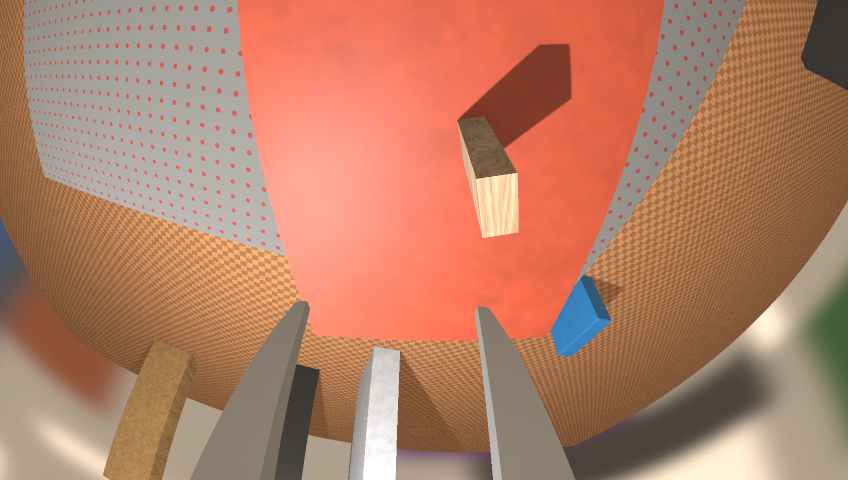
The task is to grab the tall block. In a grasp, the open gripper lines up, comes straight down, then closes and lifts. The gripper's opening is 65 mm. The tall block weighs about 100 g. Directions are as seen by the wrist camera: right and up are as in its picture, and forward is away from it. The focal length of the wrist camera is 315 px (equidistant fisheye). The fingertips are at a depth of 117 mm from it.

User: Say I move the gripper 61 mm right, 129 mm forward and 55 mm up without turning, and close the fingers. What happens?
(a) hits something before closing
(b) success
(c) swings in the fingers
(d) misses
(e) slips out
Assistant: b

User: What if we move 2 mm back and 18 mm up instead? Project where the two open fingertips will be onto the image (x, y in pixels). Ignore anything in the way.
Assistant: [305, 258] and [477, 263]

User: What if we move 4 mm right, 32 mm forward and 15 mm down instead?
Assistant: [340, 320] and [472, 324]

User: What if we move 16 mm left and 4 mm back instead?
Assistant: [269, 304] and [435, 313]

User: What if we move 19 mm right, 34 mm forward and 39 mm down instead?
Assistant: [373, 367] and [499, 367]
